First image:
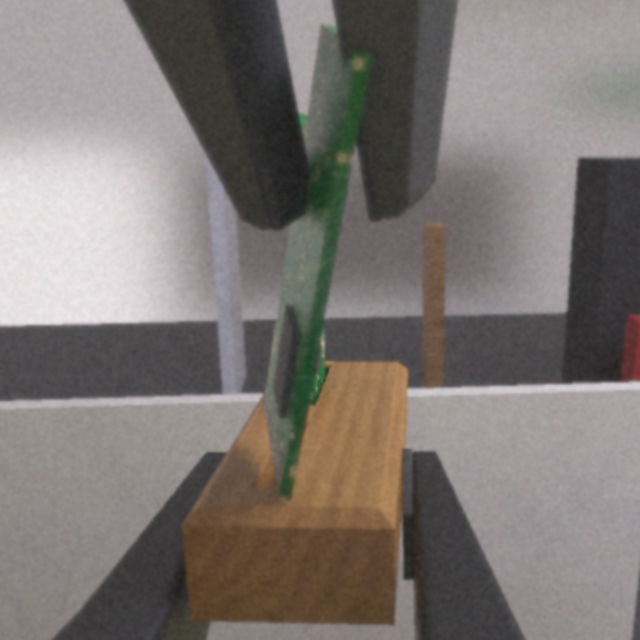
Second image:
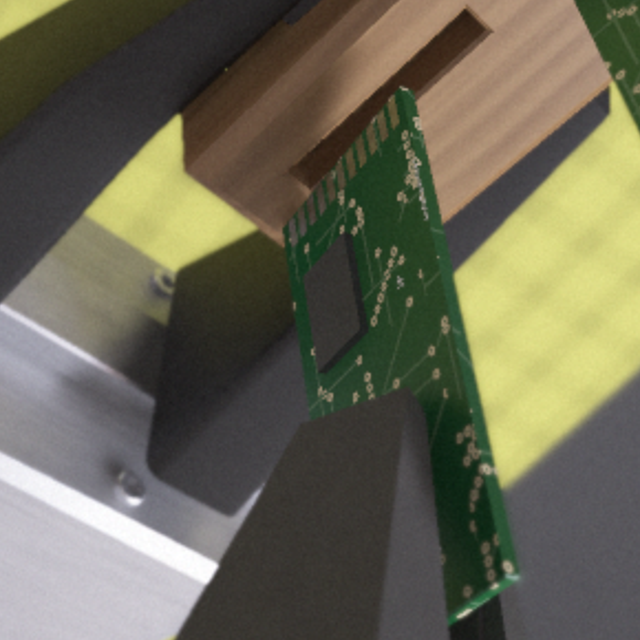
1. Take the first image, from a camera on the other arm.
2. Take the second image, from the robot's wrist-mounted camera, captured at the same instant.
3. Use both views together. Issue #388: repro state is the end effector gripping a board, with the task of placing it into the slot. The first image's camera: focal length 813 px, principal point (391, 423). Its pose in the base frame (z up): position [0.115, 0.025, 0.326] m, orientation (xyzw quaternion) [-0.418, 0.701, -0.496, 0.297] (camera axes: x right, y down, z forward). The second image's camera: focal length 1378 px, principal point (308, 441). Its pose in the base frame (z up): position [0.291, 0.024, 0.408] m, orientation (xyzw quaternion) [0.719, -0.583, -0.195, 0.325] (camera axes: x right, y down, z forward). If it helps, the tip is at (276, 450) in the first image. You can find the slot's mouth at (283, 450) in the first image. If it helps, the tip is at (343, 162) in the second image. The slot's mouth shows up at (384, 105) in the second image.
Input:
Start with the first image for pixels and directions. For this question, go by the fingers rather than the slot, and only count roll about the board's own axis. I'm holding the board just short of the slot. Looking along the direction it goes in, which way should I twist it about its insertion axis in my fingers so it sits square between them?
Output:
Clockwise

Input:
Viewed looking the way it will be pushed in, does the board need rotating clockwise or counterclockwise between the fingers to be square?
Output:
clockwise

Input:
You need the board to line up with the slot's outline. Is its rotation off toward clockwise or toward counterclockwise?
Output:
It's off toward counterclockwise.

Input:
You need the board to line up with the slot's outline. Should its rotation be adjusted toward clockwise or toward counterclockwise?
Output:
It should be adjusted toward clockwise.

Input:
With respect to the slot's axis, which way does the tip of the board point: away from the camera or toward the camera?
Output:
away

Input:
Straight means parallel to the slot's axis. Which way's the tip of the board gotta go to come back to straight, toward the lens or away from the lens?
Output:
Toward

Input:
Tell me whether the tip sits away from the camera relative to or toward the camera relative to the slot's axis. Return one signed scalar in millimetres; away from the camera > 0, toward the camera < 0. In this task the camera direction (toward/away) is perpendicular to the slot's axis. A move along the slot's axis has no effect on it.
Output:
-6.6

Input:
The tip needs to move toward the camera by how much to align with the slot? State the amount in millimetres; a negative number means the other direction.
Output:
-6.6

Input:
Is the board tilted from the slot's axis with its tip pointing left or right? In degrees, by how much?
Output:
left, 10°

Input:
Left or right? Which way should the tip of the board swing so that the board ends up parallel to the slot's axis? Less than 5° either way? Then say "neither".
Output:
right
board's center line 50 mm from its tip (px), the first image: (337, 73)
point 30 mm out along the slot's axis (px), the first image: (272, 246)
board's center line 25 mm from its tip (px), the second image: (379, 359)
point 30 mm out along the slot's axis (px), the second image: (428, 282)
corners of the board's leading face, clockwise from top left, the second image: (399, 84), (413, 89), (294, 230), (281, 227)
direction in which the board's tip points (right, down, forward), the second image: [-0.13, -0.86, 0.49]
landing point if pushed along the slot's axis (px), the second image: (341, 148)
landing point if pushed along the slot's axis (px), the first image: (277, 468)

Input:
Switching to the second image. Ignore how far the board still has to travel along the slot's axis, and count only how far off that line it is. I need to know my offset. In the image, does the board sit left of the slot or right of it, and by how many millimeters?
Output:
Left of it, 5.5 mm
